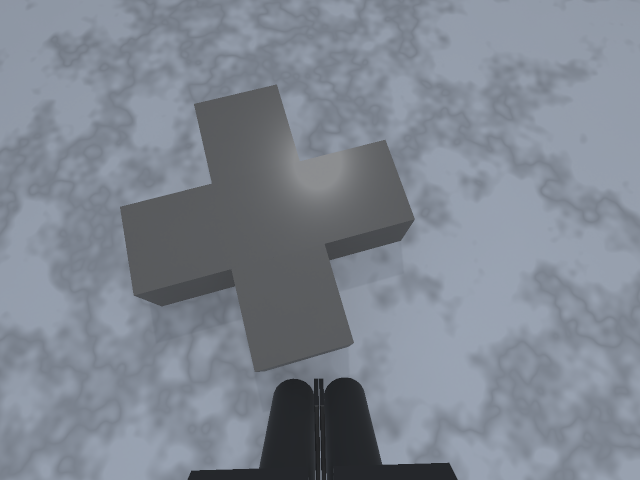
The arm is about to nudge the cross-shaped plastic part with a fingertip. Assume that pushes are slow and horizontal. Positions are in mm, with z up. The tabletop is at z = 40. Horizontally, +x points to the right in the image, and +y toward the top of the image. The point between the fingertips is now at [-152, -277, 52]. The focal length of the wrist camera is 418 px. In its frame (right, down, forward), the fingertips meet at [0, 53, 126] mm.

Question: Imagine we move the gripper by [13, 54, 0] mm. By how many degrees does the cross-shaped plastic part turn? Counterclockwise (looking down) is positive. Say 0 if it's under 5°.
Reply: 31
